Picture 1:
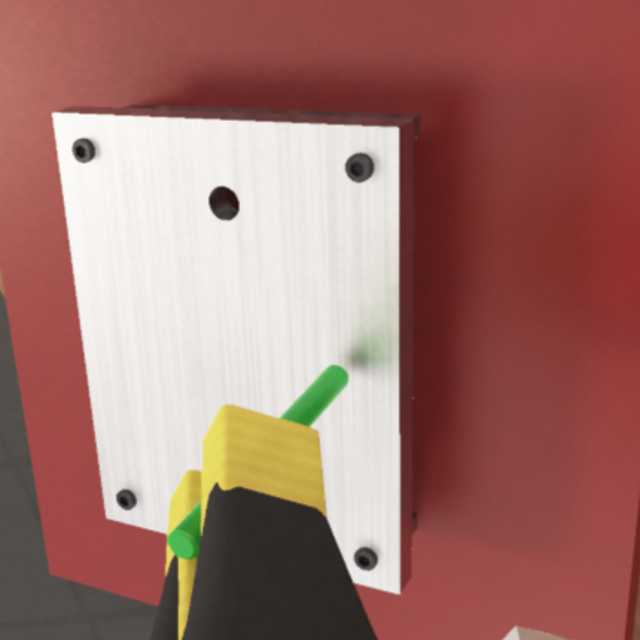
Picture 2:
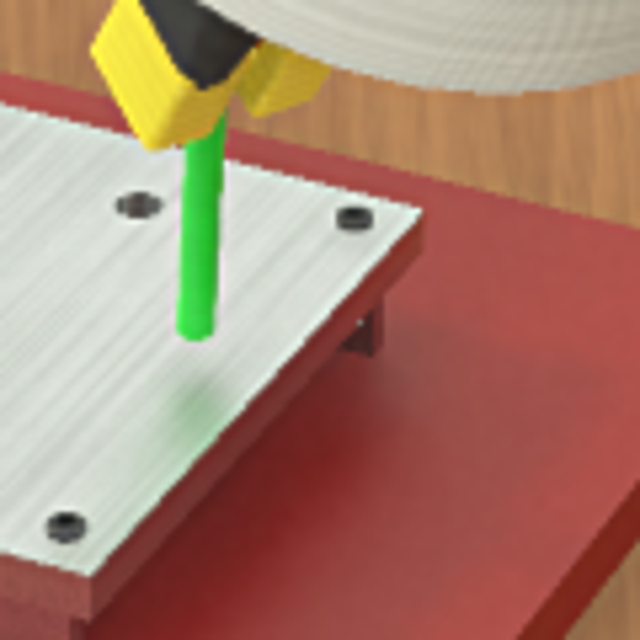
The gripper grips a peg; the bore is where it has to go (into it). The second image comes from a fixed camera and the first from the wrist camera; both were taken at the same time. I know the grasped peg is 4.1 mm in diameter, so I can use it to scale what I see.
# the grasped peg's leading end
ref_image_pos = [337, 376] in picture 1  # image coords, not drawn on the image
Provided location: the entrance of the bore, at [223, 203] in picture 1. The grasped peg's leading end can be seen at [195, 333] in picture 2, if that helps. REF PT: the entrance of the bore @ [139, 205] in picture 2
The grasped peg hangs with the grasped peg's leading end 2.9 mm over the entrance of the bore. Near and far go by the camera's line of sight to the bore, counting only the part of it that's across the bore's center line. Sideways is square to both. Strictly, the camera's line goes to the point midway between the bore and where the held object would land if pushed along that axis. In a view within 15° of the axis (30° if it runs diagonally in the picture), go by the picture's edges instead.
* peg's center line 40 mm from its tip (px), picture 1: [213, 511]
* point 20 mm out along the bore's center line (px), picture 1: [150, 244]
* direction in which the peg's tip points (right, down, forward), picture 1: [0.48, -0.44, 0.76]
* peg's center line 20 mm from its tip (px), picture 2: [203, 166]
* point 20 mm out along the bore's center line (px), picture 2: [137, 40]
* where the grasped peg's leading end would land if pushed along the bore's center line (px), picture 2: [195, 357]
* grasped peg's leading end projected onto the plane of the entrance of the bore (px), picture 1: [345, 368]

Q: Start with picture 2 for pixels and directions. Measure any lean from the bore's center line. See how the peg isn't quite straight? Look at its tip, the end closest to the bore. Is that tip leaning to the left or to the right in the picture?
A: Left

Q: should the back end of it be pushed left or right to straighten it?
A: left

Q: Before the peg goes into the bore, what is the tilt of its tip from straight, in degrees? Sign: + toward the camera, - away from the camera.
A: -2°

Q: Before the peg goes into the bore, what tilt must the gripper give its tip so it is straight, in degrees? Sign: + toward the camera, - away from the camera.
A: +2°

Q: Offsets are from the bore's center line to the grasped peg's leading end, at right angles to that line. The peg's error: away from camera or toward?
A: Toward the camera.
